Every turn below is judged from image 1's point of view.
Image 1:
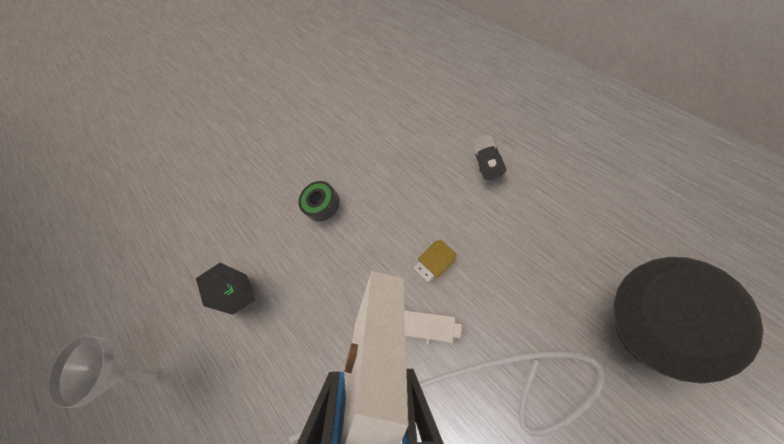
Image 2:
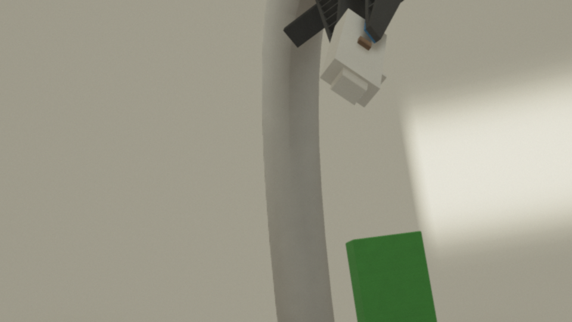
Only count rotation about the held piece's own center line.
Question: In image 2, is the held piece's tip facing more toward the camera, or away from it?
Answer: toward

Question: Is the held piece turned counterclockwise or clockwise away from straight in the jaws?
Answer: clockwise
